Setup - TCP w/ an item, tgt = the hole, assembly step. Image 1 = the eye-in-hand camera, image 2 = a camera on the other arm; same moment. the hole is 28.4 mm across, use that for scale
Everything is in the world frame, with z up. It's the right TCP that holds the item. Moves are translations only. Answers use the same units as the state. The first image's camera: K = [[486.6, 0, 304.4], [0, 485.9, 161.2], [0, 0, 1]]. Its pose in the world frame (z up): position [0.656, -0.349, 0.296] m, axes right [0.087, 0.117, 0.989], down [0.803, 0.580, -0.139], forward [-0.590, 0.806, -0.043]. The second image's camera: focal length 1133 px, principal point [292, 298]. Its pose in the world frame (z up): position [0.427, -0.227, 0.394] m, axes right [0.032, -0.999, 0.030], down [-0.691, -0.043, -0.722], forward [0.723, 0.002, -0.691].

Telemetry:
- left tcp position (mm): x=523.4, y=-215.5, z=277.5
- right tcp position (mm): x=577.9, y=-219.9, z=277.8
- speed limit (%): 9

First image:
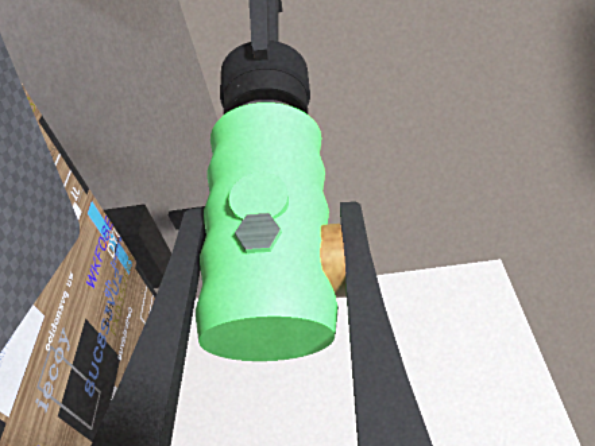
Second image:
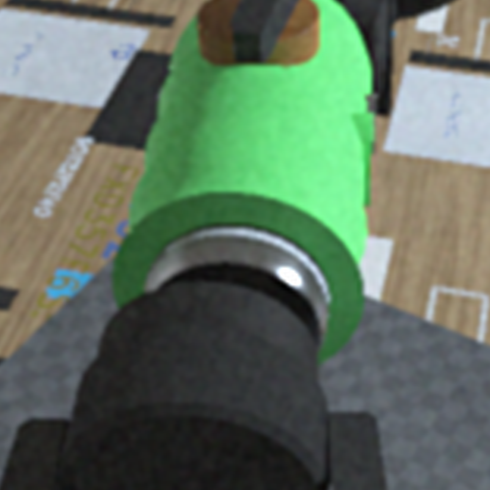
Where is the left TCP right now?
x=523.4, y=-215.5, z=277.5
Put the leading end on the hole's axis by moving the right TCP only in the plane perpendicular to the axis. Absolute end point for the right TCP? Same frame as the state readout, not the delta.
x=577.9, y=-217.0, z=277.5
